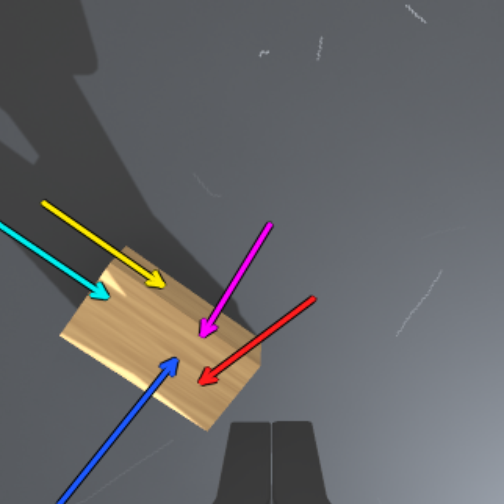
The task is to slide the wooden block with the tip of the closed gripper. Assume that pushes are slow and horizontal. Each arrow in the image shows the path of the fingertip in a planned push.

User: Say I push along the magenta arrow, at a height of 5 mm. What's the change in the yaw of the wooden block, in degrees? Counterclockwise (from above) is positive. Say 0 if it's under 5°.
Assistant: -23
